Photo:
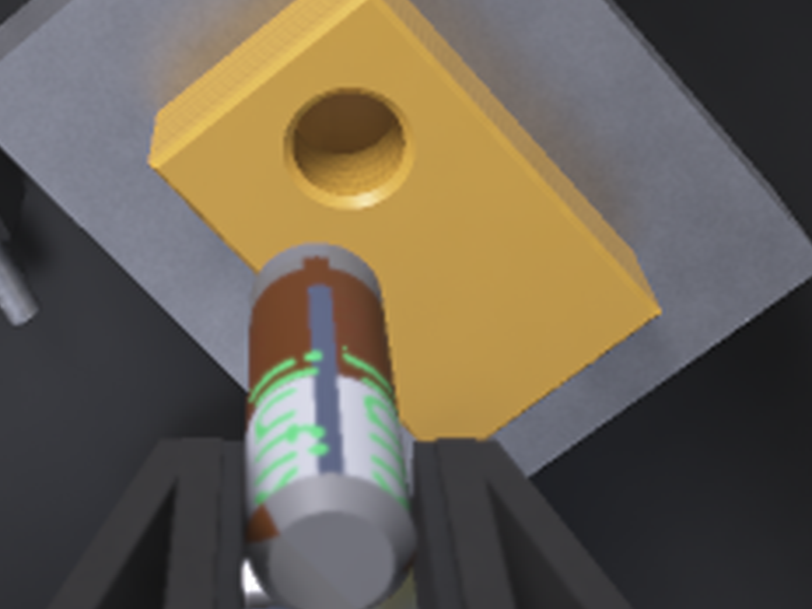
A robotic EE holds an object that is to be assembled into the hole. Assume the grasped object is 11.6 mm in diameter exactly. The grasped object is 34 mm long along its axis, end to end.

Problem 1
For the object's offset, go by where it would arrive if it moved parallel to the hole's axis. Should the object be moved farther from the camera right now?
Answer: Yes
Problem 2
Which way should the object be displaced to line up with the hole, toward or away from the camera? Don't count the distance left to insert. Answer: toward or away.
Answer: away
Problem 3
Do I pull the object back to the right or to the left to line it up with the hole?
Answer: right
